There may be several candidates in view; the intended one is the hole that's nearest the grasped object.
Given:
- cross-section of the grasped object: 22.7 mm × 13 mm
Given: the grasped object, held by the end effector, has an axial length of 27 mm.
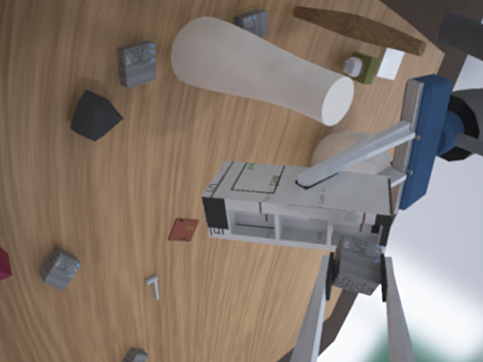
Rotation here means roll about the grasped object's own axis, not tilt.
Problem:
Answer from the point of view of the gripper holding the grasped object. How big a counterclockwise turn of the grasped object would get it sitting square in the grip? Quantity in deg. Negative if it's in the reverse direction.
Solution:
20.8
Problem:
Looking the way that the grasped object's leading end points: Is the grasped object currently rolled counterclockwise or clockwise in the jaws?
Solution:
clockwise
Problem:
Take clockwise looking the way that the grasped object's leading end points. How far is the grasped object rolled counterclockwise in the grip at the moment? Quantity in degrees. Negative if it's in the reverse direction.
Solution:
-20.8
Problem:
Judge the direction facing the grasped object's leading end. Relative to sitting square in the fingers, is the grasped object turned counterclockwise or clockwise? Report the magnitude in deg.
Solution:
counterclockwise, 20.8 degrees
